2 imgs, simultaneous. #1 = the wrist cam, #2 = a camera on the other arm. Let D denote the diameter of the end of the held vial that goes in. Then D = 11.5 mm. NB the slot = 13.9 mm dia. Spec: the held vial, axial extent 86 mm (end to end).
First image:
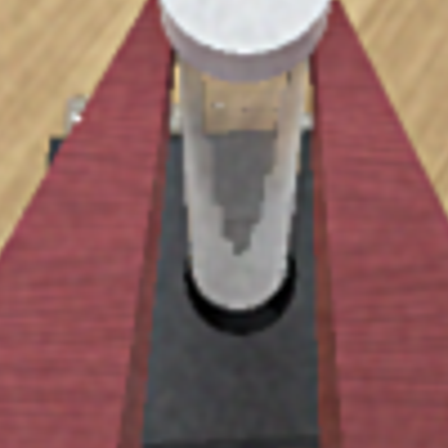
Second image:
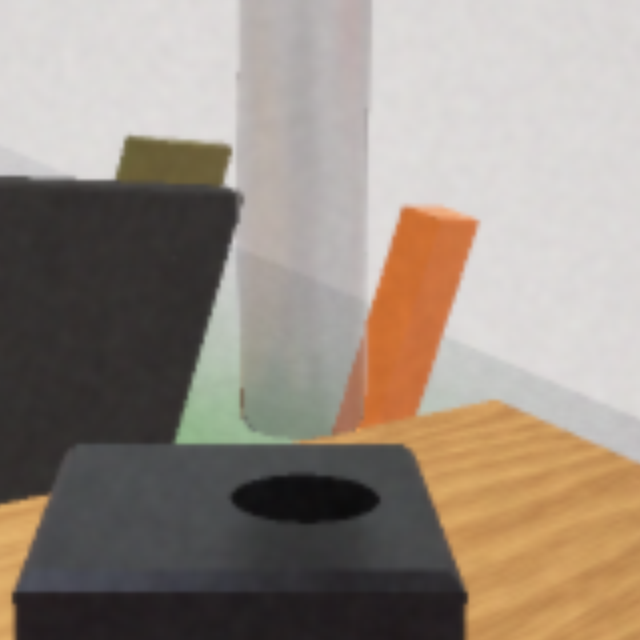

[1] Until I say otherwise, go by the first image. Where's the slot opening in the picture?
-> (240, 275)

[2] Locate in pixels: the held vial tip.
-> (238, 260)

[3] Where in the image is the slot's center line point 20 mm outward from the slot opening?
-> (242, 230)

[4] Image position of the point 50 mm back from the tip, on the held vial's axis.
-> (241, 121)

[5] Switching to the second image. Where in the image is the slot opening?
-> (304, 497)

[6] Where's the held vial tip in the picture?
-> (301, 423)

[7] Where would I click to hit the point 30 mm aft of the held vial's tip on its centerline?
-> (303, 94)

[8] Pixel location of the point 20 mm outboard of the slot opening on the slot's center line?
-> (306, 286)

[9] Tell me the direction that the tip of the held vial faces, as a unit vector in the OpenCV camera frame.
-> [0.00, 0.98, 0.21]

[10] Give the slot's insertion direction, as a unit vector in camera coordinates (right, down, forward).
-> [0.00, 0.98, 0.21]

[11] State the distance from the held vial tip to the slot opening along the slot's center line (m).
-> 0.007 m

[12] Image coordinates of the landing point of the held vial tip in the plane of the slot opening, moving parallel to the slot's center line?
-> (301, 497)

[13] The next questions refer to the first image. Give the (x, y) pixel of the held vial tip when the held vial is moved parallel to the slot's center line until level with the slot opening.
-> (238, 275)
